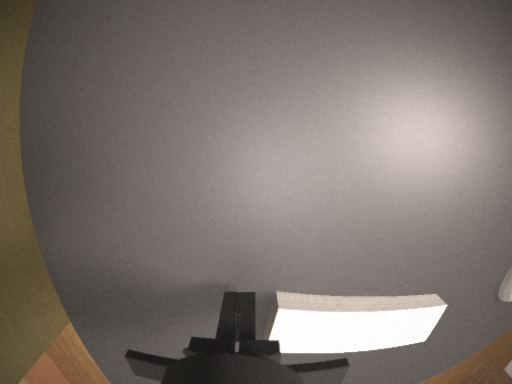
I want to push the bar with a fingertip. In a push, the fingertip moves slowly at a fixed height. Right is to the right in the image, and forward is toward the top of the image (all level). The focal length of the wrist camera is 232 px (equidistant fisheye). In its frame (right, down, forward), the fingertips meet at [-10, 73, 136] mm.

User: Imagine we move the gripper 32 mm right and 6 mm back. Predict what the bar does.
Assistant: It slides along with almost no turn.

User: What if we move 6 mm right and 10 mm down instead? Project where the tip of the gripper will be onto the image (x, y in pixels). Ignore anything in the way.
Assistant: [249, 296]

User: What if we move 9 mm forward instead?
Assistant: [239, 295]
